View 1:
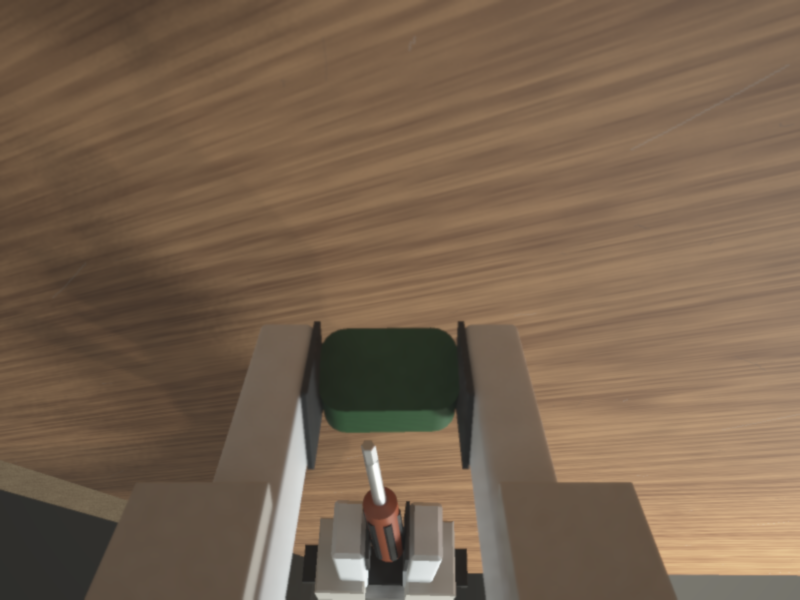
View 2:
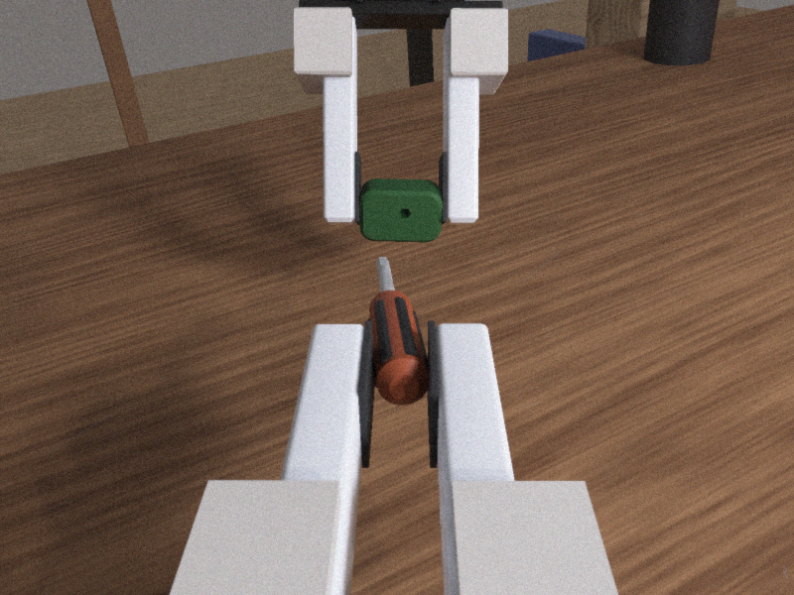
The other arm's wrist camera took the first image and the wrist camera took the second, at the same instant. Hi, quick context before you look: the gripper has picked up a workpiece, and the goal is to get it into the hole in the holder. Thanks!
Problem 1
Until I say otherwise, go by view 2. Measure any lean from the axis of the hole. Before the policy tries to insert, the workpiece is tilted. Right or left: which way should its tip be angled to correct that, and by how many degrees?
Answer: Right, 4 degrees

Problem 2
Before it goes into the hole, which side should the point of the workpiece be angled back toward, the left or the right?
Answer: It should be angled back toward the right.

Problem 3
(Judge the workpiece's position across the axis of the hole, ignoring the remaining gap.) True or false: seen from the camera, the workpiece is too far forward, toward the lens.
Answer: False

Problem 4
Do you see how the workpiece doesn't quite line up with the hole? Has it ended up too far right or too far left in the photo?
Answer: It's ended up too far left.

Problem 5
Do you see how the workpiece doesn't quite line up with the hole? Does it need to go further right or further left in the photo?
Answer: It needs to go further right.

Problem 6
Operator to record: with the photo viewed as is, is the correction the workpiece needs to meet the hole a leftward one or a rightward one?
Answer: Rightward

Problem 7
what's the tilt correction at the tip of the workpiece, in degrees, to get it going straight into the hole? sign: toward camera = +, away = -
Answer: +7°

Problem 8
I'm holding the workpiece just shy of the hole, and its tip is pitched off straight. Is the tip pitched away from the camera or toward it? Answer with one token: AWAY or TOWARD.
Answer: AWAY
